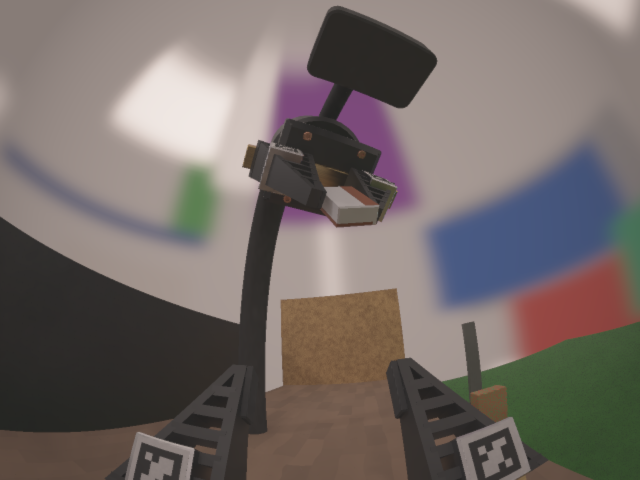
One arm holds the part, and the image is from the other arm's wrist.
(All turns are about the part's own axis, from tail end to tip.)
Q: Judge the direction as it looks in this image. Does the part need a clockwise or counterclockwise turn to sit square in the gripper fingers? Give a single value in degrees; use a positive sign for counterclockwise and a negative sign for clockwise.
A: -15.3
